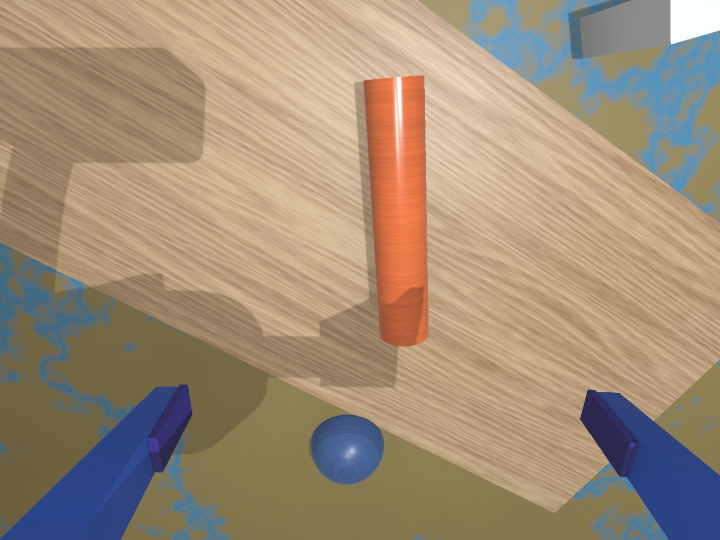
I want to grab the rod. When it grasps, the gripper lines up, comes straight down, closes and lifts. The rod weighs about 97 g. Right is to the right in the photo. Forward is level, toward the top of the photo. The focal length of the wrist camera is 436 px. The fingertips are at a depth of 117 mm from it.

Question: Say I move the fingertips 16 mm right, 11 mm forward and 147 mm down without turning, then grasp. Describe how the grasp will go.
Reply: It's held firmly, and lifts cleanly.
